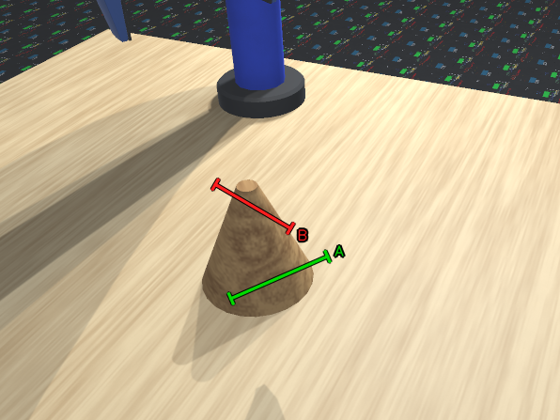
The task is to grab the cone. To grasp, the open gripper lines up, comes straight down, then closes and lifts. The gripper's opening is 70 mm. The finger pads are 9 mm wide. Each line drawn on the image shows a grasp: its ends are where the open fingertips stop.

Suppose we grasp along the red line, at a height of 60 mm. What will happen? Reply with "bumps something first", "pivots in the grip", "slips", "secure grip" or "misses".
secure grip
